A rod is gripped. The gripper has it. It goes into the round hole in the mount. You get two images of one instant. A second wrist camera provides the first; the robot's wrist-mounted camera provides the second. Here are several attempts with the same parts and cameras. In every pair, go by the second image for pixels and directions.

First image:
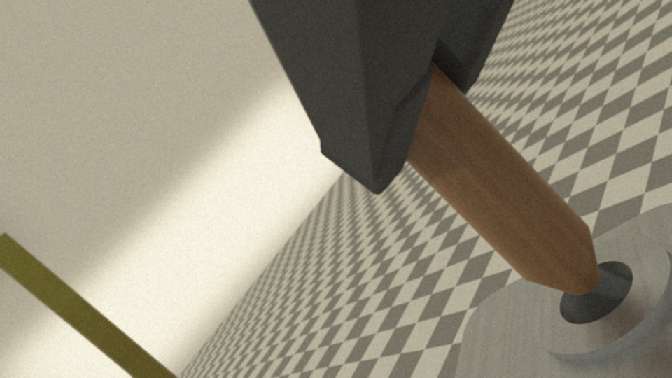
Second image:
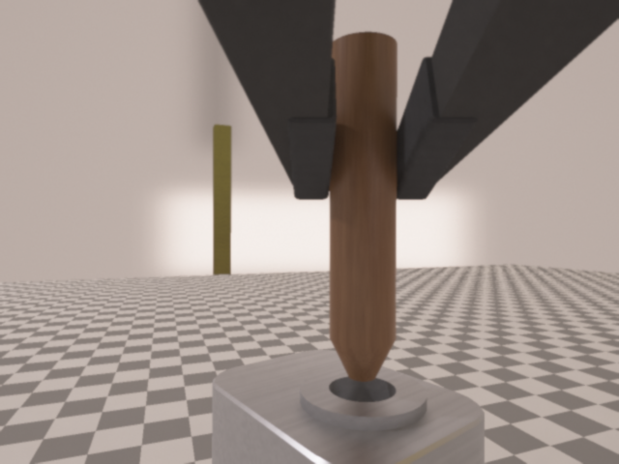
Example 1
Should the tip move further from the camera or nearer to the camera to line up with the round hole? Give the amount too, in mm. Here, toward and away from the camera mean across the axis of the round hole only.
Nearer, 0.1 mm
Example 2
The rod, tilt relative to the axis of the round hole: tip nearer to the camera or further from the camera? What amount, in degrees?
Further, 2°
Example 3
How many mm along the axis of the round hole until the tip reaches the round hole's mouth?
2.5 mm

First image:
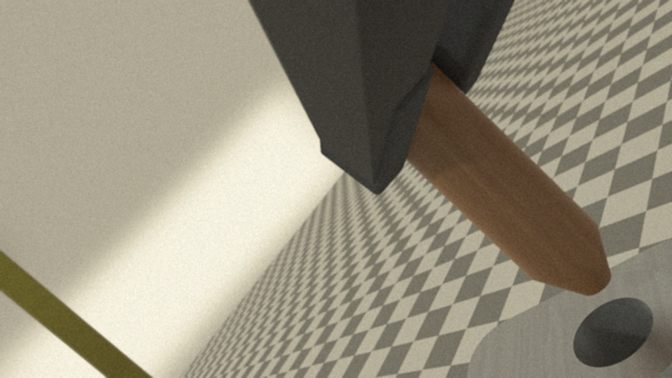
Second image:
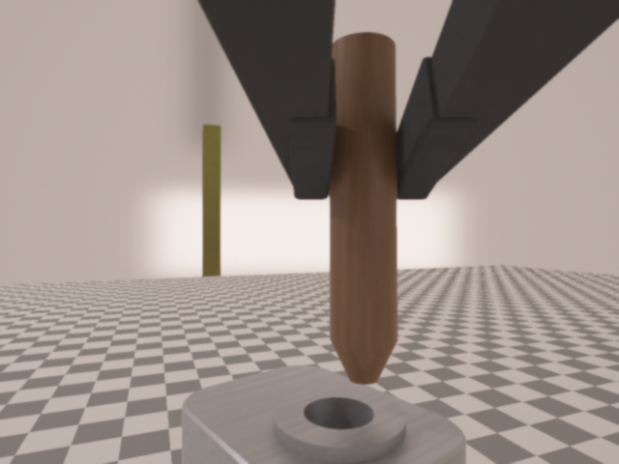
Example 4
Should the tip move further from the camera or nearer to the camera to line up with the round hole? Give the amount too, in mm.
Nearer, 2.0 mm
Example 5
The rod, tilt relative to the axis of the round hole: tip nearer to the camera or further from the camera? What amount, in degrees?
Nearer, 2°
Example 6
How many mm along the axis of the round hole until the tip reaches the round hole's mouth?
6.0 mm

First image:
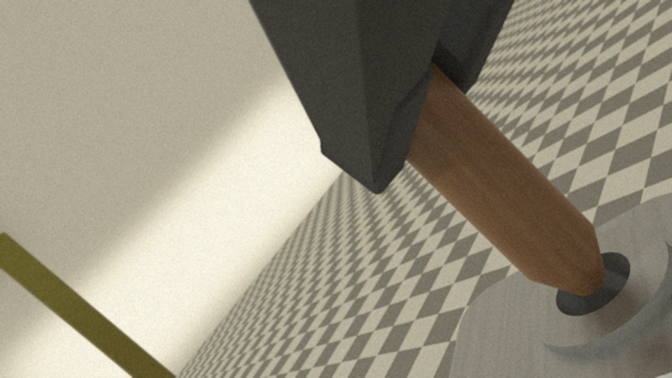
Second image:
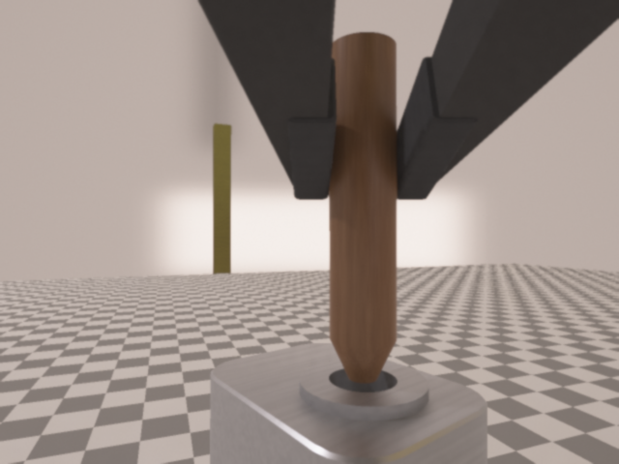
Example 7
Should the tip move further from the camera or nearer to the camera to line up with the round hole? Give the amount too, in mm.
0.0 mm
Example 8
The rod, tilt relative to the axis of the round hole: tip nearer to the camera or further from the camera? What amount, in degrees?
0°
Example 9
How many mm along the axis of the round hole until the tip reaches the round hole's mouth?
0.1 mm

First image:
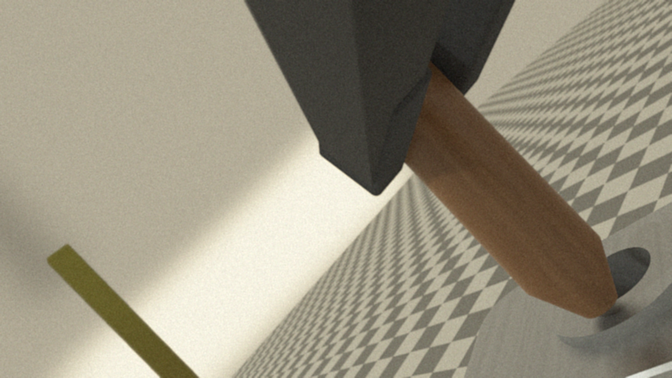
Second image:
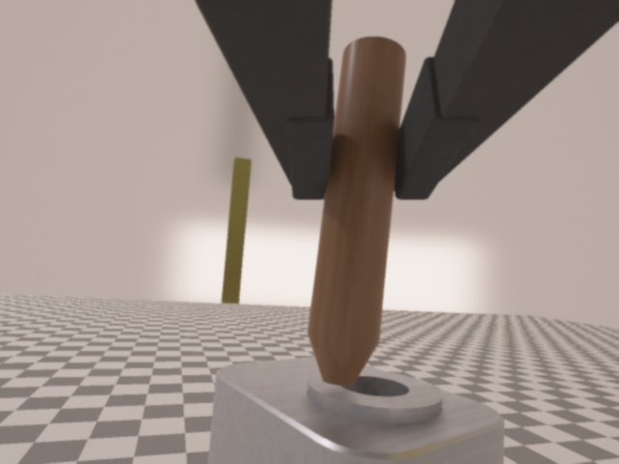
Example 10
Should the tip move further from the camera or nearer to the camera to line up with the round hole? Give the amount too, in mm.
Further, 5.9 mm
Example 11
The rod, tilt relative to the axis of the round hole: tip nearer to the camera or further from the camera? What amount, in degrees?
Nearer, 5°
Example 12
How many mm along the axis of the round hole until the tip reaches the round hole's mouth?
1.4 mm

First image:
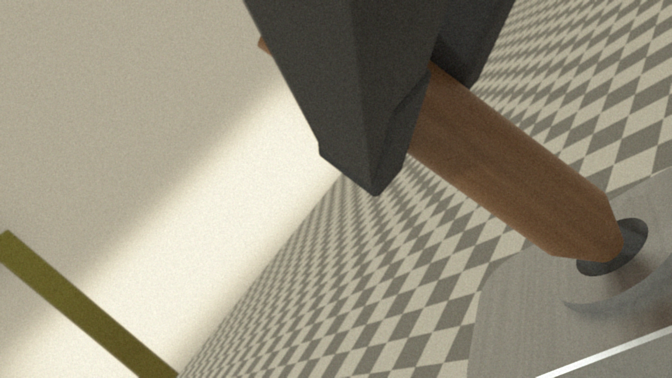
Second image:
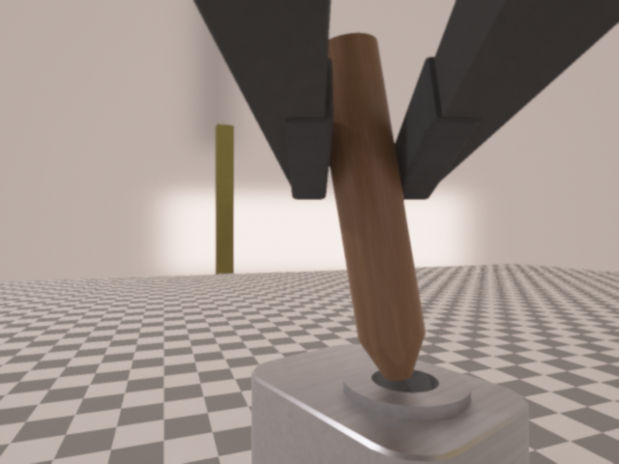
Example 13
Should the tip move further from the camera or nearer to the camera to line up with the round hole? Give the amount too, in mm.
Further, 2.9 mm
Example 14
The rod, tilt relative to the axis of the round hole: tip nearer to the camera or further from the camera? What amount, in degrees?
Further, 2°
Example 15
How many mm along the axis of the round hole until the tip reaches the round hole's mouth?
1.8 mm

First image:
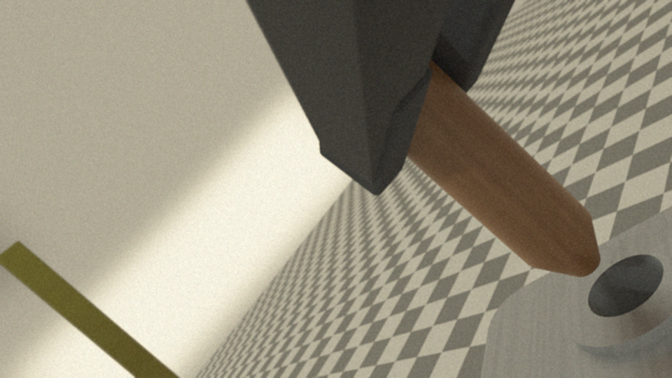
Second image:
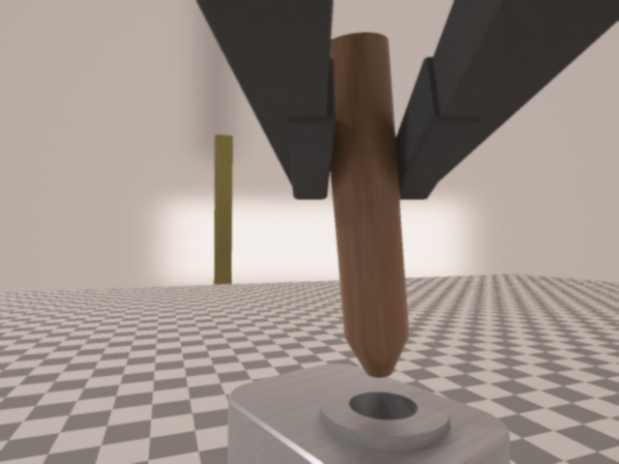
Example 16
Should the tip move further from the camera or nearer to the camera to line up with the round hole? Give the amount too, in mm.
Nearer, 3.9 mm
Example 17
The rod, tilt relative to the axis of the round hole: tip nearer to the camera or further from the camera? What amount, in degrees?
Further, 8°
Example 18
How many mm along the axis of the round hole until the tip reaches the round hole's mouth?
5.6 mm
